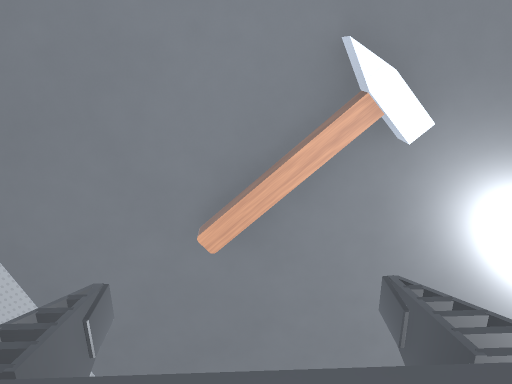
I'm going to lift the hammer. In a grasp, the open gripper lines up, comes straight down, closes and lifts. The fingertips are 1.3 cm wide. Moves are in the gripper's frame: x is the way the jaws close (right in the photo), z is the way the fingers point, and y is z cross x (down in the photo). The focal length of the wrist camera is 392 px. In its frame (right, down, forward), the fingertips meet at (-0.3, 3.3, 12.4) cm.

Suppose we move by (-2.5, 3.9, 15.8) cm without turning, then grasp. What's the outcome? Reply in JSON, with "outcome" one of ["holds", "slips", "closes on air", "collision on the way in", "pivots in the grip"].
{"outcome": "pivots in the grip"}

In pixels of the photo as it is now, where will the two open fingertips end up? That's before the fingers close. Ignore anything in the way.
(152, 217) and (269, 214)

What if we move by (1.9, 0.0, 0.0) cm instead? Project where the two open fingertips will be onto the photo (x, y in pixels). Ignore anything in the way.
(171, 298) and (437, 291)
